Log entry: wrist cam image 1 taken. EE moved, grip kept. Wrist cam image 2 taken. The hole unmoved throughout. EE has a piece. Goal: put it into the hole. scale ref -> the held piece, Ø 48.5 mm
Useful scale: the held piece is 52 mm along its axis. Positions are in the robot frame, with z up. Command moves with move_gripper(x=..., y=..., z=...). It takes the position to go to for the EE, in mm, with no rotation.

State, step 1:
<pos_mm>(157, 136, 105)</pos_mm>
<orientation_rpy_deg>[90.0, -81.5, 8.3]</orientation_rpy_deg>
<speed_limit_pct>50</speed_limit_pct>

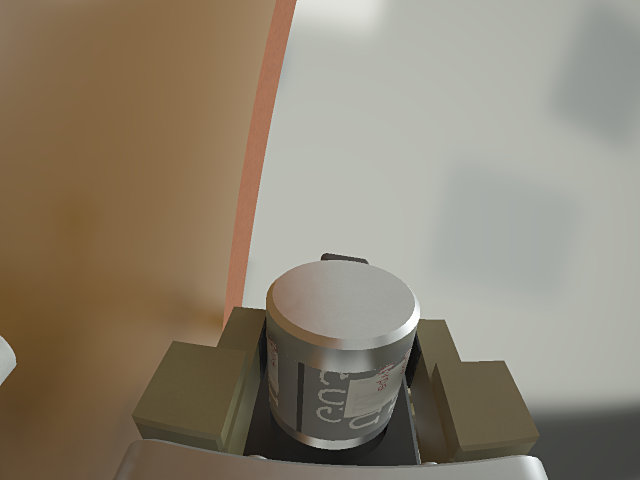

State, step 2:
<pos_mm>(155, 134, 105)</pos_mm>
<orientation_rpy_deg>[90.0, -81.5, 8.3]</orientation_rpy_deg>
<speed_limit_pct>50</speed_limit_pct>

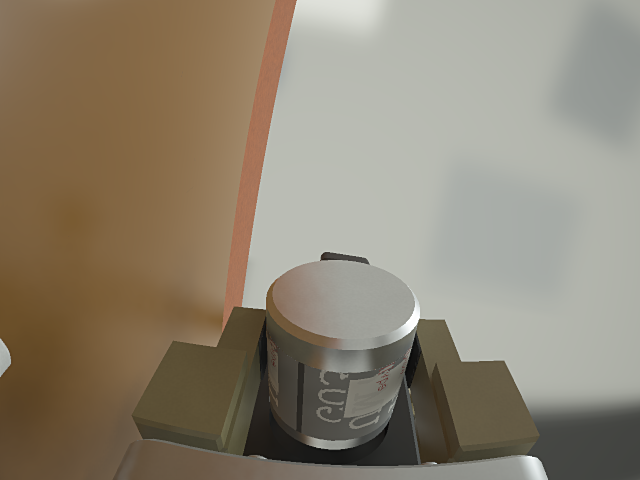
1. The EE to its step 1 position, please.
move_gripper(x=157, y=136, z=105)
